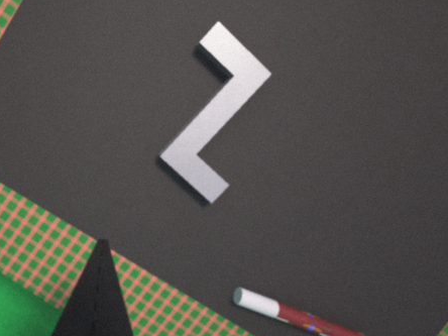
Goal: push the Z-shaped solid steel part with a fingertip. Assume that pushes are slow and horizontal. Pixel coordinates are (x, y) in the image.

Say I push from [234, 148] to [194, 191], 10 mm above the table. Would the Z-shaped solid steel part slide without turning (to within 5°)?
No.
